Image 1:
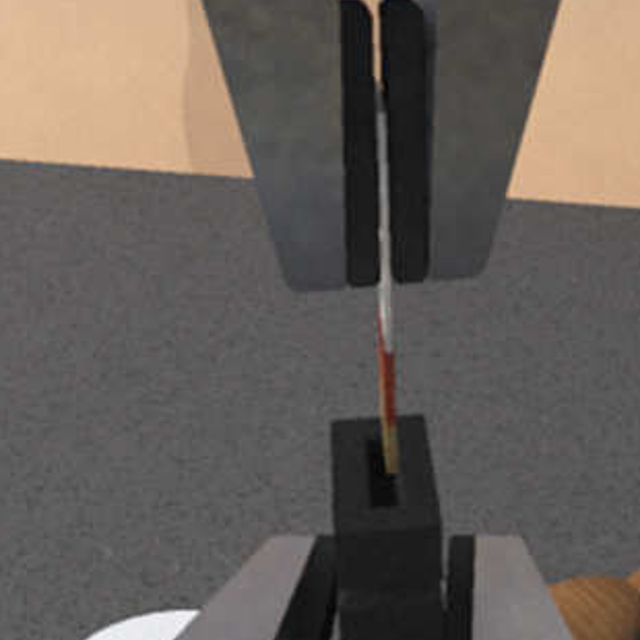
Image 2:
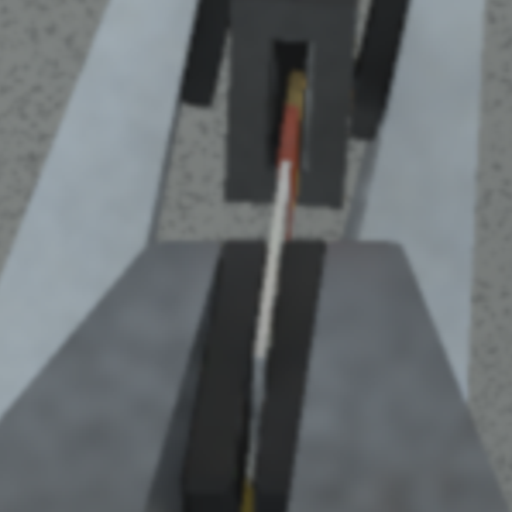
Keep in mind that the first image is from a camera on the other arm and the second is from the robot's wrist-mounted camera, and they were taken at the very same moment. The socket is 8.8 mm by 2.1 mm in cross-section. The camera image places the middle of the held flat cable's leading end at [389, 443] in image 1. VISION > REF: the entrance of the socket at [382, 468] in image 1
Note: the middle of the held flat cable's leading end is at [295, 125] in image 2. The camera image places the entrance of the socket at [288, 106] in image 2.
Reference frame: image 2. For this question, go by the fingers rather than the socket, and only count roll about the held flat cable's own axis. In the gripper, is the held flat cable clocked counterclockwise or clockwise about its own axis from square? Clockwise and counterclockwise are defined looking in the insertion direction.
Clockwise
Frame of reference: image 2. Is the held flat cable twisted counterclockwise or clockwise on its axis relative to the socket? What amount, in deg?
0 deg
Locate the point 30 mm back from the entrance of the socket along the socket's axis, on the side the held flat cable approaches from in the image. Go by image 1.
[368, 80]
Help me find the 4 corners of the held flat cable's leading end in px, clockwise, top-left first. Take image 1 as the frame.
[381, 416], [390, 415], [397, 472], [387, 473]
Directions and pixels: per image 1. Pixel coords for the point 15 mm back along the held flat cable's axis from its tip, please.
[383, 261]
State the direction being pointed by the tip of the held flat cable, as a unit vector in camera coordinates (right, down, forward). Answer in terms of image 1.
[-0.01, 0.90, 0.43]
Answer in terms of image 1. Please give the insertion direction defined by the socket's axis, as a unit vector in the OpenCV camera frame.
[-0.01, 0.90, 0.43]
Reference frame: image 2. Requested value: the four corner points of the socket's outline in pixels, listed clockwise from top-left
[274, 42], [308, 44], [302, 169], [268, 166]
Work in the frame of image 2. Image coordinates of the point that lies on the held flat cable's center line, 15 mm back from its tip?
[275, 273]
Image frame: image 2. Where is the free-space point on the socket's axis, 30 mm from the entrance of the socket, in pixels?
[241, 435]
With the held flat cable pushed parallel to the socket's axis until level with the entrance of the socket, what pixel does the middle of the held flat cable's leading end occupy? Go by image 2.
[297, 106]
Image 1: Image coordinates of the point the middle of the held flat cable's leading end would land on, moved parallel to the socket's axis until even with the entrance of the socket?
[390, 468]
